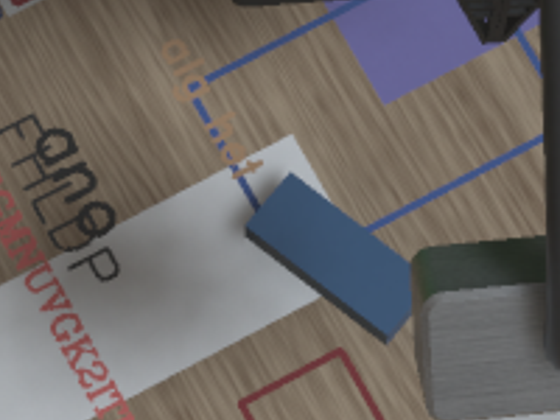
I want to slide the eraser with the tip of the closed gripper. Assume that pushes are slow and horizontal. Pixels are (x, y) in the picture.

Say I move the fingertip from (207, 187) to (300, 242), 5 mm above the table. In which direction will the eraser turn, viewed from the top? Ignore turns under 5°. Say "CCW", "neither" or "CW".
neither
